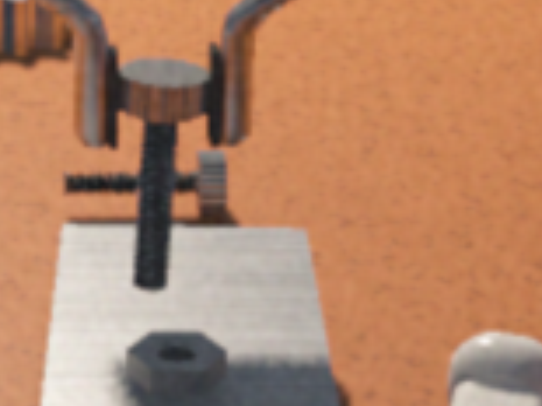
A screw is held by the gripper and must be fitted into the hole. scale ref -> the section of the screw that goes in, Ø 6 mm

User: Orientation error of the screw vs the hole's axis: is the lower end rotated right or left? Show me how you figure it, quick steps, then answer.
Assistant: Lower end at x=149, y=284
30 mm back along its center line: x=161, y=107
If it were straight, that would be at x=152, y=106
The difference has a component of 8.9 px right
At about 6.44 px/mm, that's 8.9 / 6.44 = 1.4 mm
Its upper end leans asin(1.4 / 30) = 3° that way, so its lower end points left
Answer: left
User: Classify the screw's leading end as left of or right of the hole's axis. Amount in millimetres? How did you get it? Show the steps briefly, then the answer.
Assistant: Lower end at x=149, y=284, hole at x=176, y=350
Gap along the axis ≈ 9.9 mm
Pushed straight in, it lands at x=148, y=341
Its miss has a component of 27.8 px left
Scale that way ≈ 6.23 px/mm
Offset = 27.8 / 6.23 = 4.5 mm
Answer: 4.5 mm left
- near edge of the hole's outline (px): x=176, y=358
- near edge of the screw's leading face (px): x=149, y=292
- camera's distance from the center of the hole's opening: 32.0 cm
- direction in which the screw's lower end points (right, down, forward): [-0.06, 0.95, 0.31]
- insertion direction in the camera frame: [-0.01, 0.95, 0.30]
